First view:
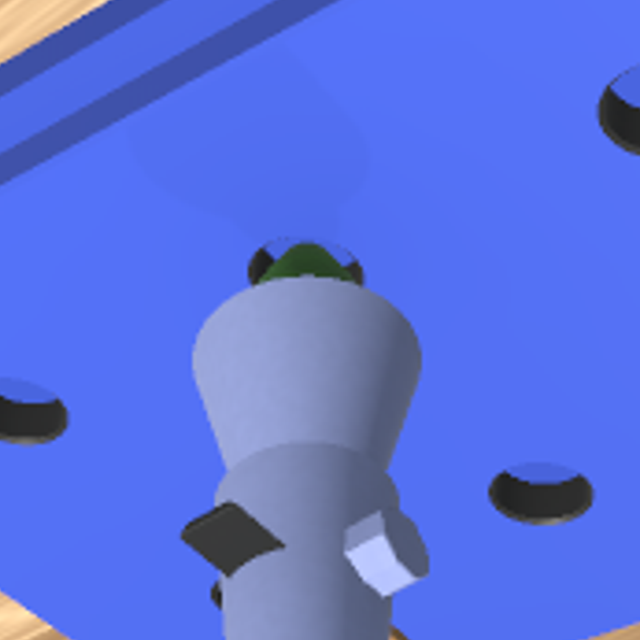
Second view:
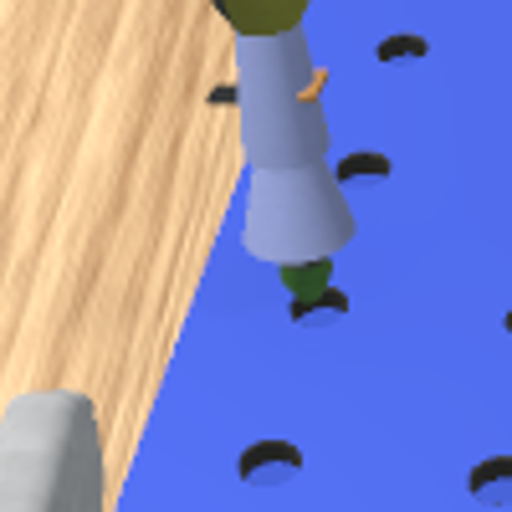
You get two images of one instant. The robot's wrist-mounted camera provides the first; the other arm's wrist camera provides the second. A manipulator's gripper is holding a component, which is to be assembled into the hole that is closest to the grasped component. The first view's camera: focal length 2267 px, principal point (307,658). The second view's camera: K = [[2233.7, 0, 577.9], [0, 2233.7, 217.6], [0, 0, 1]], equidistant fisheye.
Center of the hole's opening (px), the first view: (306,277)
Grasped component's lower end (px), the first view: (307,262)
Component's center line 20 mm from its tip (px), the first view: (307,485)
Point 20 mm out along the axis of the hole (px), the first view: (274,525)
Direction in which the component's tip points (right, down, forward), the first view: [0.00, -0.77, 0.64]
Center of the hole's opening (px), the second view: (319,306)
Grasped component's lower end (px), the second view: (309,296)
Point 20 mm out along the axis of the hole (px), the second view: (298,185)
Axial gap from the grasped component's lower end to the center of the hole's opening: 0.4 mm
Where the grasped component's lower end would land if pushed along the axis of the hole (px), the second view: (310,298)
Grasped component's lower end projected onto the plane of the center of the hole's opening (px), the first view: (307,257)

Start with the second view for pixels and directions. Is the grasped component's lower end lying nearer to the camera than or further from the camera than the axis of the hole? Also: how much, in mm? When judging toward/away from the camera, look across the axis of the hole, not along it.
1.7 mm further

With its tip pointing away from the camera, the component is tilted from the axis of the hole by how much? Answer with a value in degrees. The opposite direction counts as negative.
-9
